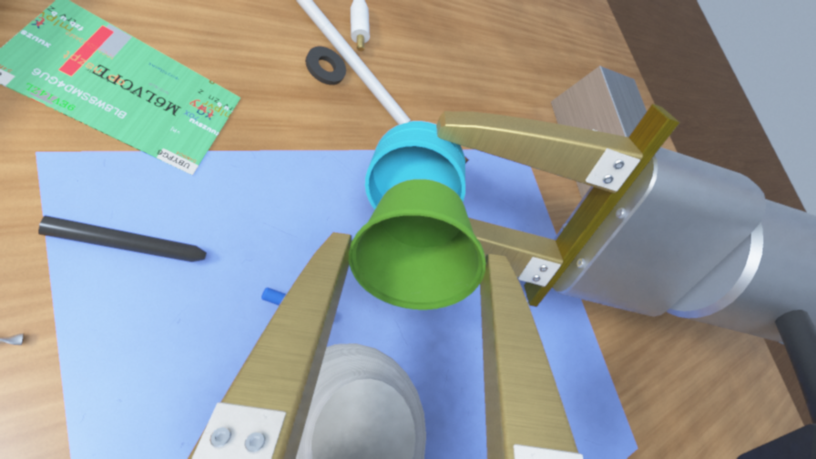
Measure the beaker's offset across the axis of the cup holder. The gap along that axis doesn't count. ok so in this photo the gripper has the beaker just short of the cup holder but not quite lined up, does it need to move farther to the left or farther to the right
farther to the left

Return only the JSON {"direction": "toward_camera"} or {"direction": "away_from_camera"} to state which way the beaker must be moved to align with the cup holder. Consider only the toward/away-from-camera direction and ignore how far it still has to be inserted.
{"direction": "toward_camera"}

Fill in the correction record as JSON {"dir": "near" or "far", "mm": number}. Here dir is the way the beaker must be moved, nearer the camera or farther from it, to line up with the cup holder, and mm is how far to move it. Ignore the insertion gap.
{"dir": "near", "mm": 5.7}

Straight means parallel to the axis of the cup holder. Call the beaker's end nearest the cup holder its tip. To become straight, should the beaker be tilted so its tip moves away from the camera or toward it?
It should be tilted so its tip moves away from the camera.
